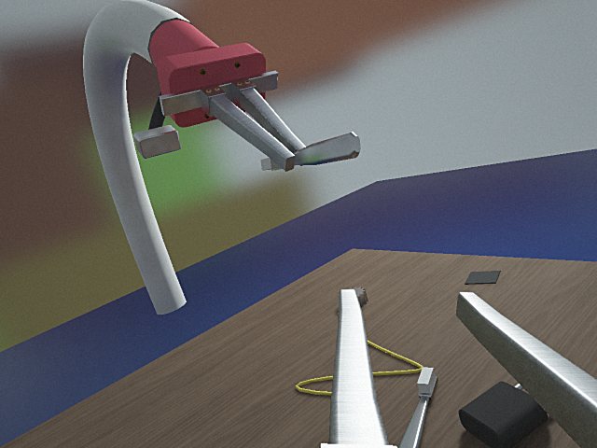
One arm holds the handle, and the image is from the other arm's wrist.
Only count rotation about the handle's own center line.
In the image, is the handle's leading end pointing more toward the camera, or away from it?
Toward

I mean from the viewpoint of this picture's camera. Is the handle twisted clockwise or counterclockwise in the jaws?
Clockwise

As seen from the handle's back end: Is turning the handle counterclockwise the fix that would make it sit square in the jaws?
No

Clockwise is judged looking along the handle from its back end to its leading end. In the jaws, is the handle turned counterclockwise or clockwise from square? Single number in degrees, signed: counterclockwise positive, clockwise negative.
12
